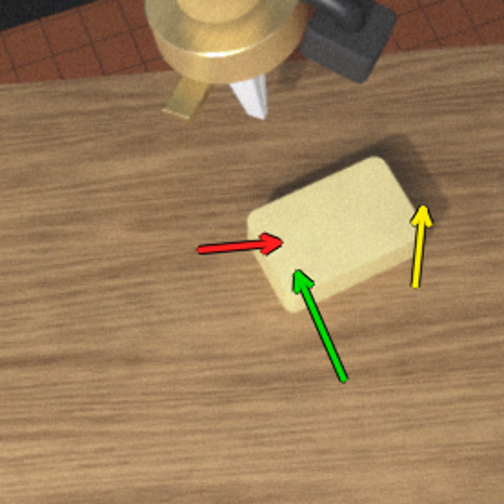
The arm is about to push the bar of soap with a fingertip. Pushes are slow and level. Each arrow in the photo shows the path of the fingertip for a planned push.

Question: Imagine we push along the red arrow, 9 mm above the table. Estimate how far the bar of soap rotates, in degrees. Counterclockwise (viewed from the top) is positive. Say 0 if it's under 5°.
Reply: 0
